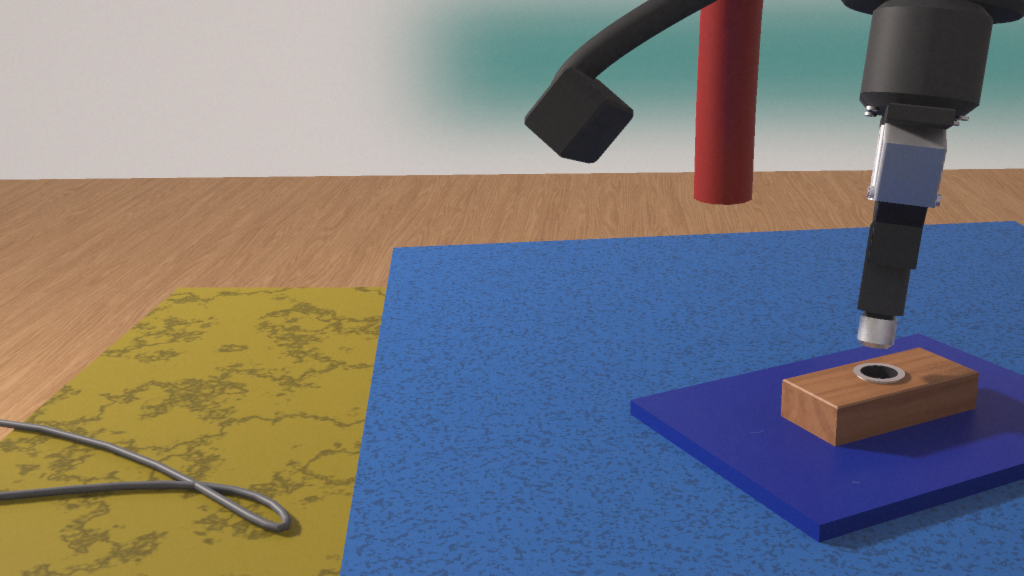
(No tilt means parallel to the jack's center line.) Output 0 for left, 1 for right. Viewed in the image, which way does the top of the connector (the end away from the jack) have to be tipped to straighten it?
0
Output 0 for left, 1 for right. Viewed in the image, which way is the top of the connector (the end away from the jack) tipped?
1
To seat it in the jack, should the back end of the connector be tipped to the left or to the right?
left
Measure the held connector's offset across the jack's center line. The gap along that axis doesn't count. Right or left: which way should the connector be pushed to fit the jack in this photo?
It should be pushed to the right.
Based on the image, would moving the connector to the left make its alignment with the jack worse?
Yes
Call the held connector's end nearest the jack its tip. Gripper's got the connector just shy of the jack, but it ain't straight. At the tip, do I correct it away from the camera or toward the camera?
Away
